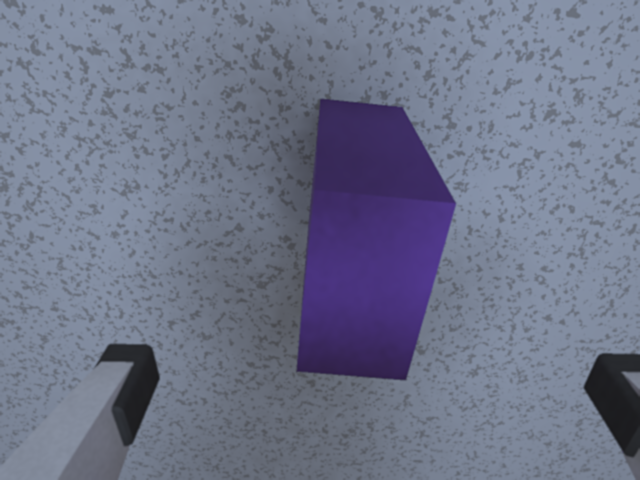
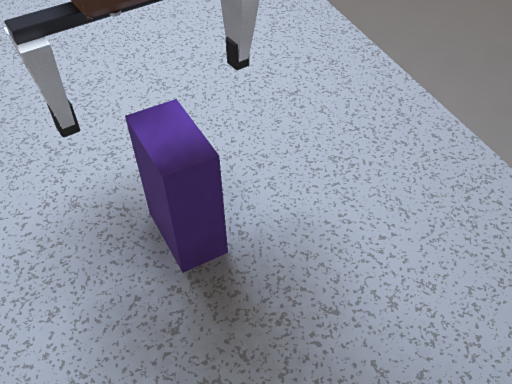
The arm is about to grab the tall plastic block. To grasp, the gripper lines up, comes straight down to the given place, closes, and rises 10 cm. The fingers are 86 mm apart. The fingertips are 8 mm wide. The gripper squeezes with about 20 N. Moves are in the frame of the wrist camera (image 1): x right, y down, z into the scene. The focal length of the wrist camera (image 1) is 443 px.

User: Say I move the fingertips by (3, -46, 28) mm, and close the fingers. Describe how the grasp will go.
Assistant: It's held firmly, and lifts cleanly.
